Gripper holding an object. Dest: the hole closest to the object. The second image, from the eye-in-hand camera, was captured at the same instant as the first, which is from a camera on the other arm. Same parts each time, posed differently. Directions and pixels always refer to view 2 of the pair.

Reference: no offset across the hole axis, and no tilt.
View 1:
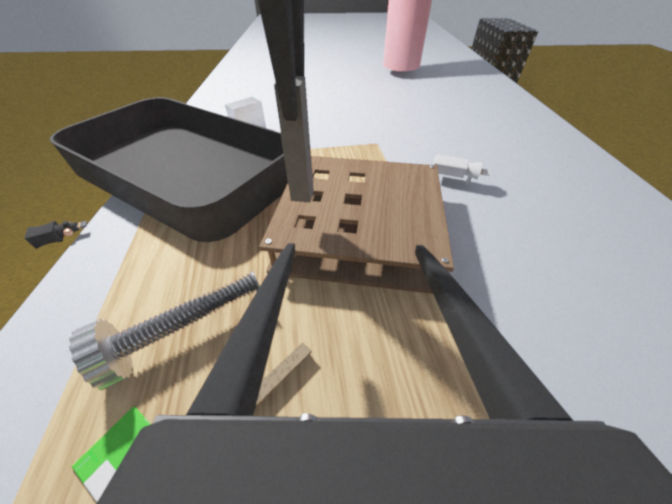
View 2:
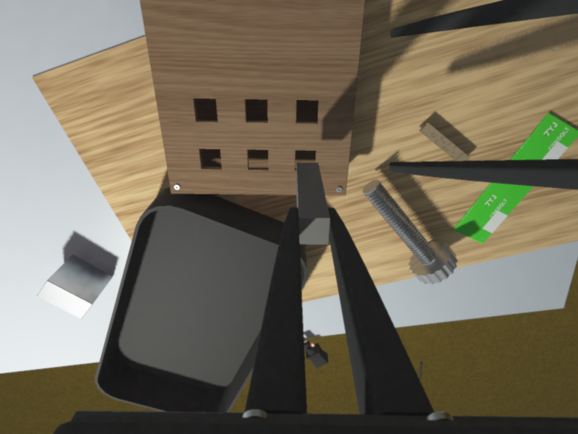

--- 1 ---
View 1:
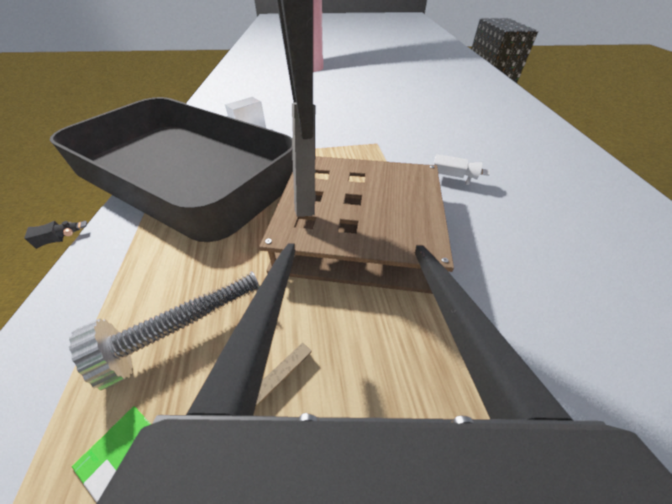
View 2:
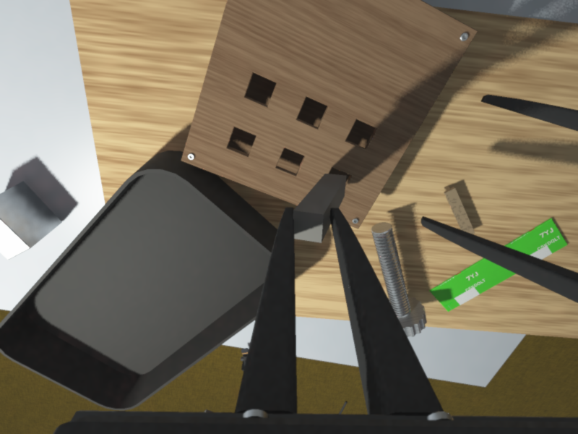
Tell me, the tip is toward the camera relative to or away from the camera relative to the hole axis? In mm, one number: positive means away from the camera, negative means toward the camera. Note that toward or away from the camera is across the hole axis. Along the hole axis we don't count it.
-1.1
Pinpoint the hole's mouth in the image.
(336, 181)

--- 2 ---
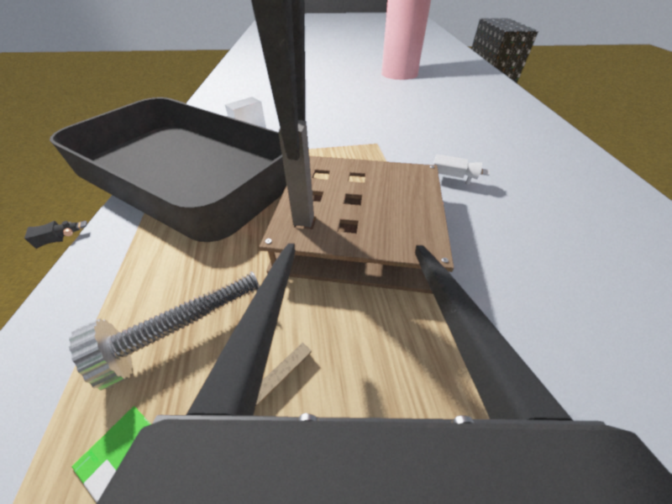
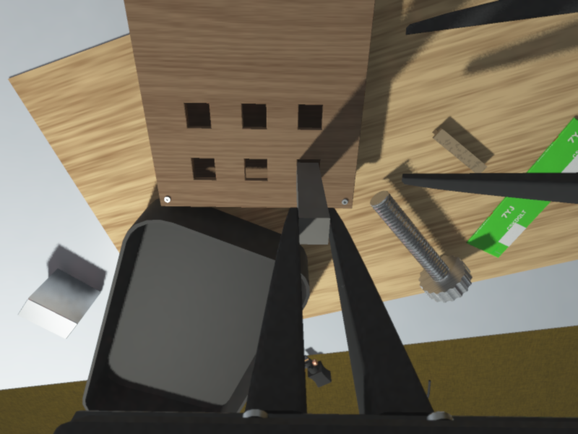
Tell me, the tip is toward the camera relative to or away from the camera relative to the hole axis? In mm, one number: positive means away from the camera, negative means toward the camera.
1.3
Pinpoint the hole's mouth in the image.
(308, 170)

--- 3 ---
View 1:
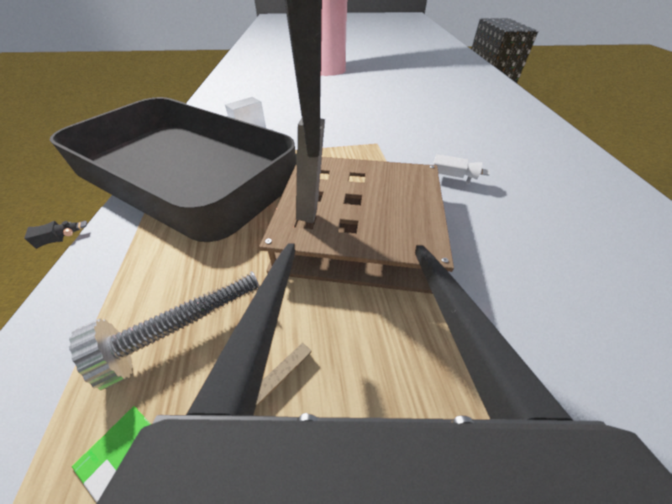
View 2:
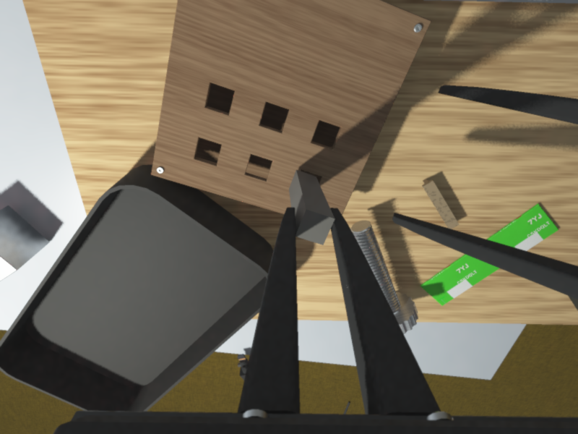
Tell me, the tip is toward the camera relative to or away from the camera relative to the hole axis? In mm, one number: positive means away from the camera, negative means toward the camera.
-1.8
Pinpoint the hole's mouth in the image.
(307, 183)
